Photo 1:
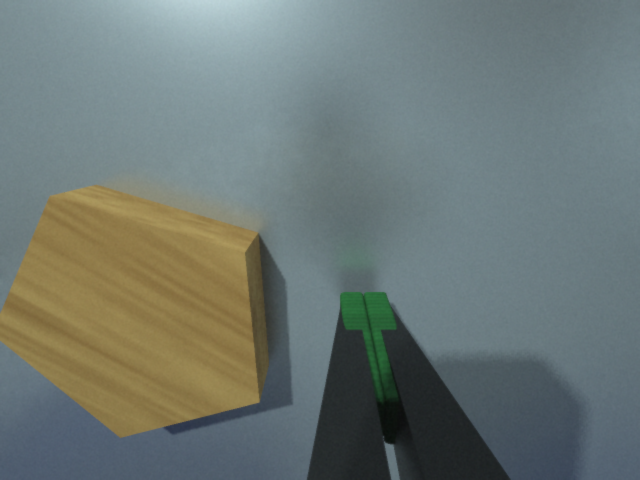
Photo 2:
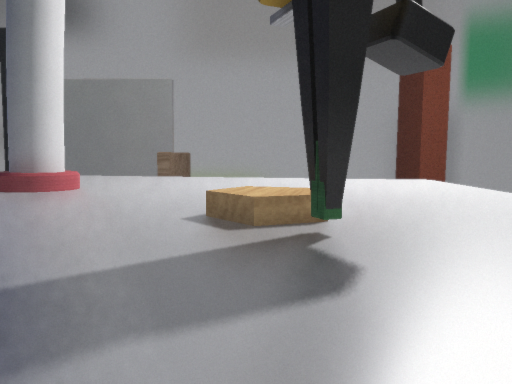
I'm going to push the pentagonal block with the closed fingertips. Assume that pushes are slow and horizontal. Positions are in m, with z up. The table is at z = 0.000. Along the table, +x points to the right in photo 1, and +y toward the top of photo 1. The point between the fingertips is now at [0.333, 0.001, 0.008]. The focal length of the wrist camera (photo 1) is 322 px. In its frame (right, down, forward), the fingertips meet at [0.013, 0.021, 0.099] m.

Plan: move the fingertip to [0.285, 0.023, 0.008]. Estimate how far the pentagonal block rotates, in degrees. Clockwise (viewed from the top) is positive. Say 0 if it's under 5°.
-24
